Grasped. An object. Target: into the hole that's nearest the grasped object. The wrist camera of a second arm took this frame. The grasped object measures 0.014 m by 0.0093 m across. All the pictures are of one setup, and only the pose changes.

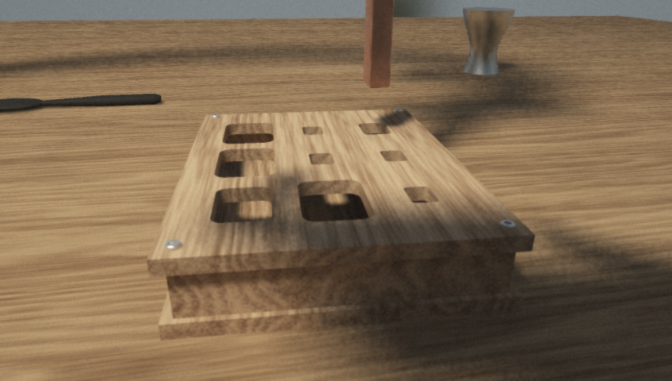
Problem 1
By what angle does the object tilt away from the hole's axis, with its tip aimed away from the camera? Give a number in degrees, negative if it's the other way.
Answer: 0.0
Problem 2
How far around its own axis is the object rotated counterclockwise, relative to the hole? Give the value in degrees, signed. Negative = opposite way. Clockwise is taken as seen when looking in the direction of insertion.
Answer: 0.0
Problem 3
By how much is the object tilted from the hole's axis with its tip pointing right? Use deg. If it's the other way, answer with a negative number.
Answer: 0.0
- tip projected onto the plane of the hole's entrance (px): (374, 128)
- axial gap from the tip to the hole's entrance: 20 mm

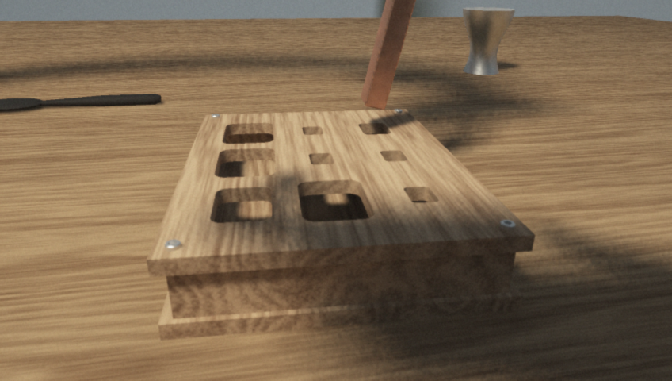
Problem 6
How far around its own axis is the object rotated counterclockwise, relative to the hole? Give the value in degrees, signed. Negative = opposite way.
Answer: -1.7
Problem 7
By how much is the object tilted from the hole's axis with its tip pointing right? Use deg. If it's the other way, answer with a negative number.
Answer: -13.0
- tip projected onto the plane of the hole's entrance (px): (371, 127)
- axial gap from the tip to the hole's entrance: 11 mm

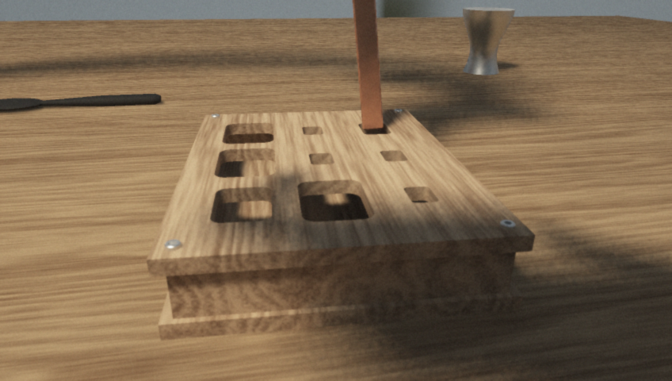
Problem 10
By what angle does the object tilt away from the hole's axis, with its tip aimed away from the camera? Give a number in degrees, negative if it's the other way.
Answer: +1.4
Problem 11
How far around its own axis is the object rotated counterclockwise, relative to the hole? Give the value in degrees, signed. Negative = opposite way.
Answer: -8.6
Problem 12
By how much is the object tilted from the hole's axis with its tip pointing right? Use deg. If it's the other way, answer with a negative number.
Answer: +6.0
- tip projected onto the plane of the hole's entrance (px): (372, 126)
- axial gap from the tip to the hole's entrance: 1 mm
